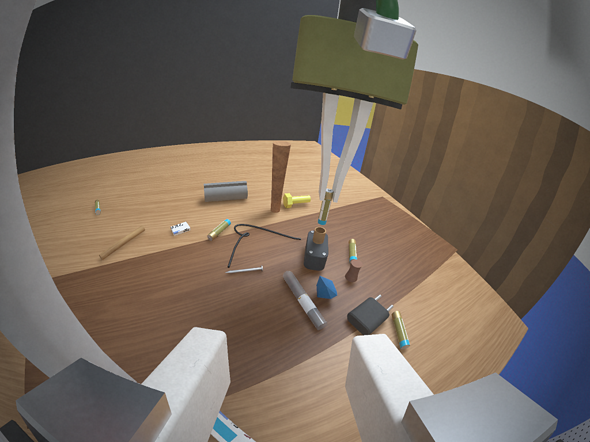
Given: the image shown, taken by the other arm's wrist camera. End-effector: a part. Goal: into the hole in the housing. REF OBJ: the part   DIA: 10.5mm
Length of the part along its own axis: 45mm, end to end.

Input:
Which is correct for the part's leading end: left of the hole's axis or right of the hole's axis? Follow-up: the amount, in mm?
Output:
Left, 0.4 mm
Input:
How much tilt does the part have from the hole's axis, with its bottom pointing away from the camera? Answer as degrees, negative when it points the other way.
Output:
0
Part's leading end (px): (321, 222)
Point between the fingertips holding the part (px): (327, 196)
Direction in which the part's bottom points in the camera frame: [-0.13, 0.83, 0.55]
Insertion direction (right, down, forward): [-0.12, 0.83, 0.55]
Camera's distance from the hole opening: 29.0 cm
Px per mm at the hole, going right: 0.8
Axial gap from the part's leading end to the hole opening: 11.0 mm
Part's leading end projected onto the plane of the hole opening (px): (320, 230)
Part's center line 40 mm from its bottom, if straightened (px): (328, 193)
